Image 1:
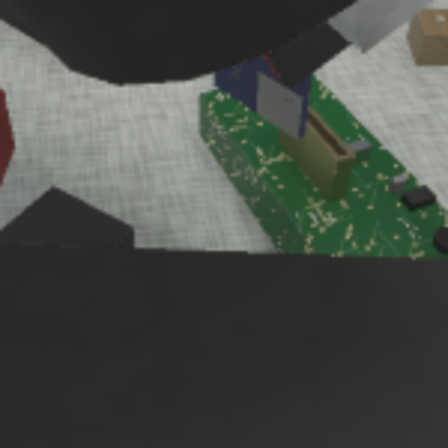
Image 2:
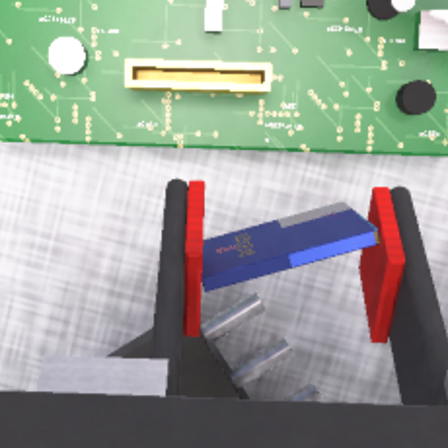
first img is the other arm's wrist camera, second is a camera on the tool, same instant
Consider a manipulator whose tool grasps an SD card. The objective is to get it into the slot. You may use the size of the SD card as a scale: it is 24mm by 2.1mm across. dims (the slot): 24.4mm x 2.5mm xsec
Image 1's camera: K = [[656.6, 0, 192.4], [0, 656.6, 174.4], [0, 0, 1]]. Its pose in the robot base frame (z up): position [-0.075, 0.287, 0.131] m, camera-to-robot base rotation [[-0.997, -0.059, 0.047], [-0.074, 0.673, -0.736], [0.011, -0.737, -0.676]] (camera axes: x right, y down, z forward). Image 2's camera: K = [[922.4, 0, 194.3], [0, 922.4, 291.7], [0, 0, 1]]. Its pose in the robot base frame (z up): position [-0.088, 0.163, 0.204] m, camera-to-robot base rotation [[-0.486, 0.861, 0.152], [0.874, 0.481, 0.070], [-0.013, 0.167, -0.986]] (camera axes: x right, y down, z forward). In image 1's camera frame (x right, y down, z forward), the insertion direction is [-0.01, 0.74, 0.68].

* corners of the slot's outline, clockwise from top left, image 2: (131, 65), (264, 70), (264, 84), (131, 79)
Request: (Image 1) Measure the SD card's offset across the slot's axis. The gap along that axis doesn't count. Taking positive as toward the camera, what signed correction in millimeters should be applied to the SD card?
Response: -25.4 mm
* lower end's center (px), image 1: (257, 109)
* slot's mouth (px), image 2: (198, 75)
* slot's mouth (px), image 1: (317, 125)
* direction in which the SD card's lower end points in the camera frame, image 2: [0.01, -0.21, 0.98]
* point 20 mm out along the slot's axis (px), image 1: (329, 55)
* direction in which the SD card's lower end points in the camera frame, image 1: [0.03, 0.72, 0.69]
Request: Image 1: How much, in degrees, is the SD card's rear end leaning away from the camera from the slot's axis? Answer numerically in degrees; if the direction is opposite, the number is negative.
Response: -1
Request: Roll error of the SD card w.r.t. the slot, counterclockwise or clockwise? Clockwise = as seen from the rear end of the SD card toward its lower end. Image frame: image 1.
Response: counterclockwise
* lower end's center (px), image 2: (273, 226)
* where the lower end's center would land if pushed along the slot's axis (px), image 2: (265, 215)
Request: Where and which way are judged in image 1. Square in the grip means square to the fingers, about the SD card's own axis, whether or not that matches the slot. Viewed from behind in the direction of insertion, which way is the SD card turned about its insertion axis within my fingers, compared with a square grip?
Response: Anticlockwise
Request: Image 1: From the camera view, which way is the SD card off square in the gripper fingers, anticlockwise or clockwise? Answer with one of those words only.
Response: anticlockwise
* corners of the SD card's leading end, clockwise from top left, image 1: (213, 85), (220, 81), (305, 136), (297, 140)
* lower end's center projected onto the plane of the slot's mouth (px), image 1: (249, 186)
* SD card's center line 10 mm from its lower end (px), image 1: (259, 67)
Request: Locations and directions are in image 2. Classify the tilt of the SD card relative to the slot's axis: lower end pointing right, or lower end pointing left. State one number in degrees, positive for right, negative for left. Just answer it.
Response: 0
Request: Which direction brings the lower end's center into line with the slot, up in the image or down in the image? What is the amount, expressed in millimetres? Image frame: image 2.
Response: up, 25.8 mm
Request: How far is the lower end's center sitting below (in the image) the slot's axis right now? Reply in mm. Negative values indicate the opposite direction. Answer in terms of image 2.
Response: 25.8
